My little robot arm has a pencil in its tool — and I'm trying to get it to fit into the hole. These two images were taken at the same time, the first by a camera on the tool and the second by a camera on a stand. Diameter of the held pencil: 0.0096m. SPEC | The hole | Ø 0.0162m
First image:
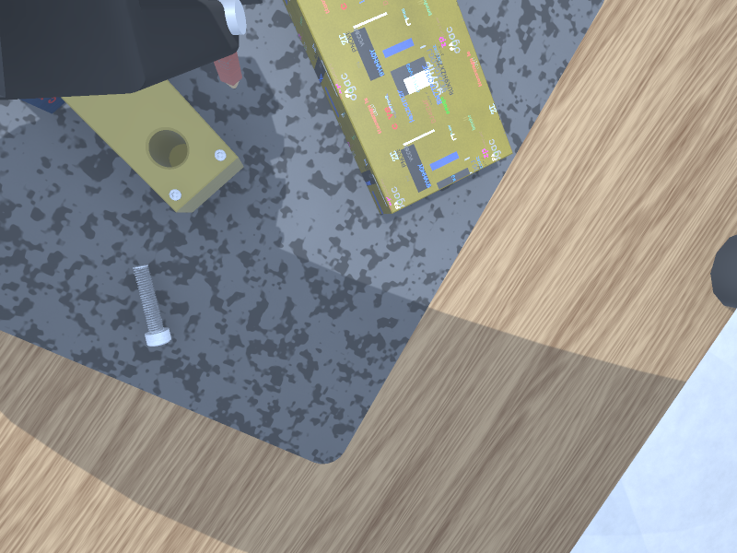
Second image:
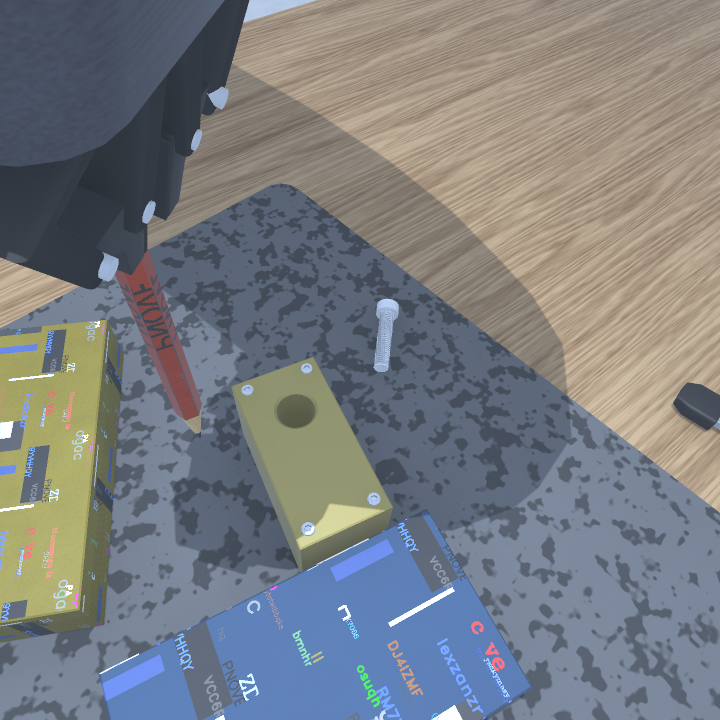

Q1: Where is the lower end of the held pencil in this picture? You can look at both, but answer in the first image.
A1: (234, 88)
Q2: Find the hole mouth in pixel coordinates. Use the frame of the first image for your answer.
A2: (167, 148)
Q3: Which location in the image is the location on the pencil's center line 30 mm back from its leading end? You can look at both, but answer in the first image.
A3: (228, 66)
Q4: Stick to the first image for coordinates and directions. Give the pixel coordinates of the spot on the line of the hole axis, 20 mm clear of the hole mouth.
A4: (156, 141)
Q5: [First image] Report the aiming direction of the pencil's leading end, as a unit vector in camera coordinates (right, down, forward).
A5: [-0.22, -0.14, 0.97]
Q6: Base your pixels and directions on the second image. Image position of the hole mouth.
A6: (295, 409)
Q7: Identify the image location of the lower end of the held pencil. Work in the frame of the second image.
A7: (199, 436)
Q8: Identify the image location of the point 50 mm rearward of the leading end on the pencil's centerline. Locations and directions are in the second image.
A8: (171, 364)
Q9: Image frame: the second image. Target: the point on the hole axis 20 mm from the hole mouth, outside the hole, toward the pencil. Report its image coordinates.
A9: (293, 383)
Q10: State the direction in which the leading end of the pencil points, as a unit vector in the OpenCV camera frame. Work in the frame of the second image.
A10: [-0.05, 0.57, 0.82]
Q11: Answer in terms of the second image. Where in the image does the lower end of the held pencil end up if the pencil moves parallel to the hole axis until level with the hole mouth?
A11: (202, 443)
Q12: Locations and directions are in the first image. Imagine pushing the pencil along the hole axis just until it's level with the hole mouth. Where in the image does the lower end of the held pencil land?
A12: (235, 91)
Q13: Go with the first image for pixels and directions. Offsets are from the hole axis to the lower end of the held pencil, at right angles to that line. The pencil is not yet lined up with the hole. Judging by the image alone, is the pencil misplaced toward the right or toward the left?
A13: Toward the right
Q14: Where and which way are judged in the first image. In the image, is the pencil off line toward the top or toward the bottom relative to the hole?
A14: Toward the top
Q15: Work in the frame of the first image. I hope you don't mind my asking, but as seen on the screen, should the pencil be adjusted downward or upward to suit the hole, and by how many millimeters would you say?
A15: Downward, 26 mm
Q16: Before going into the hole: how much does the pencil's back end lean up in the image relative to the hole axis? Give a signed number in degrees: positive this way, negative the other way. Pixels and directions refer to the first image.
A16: 0
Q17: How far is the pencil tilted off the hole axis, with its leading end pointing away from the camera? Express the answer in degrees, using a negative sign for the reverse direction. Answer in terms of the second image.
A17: 0
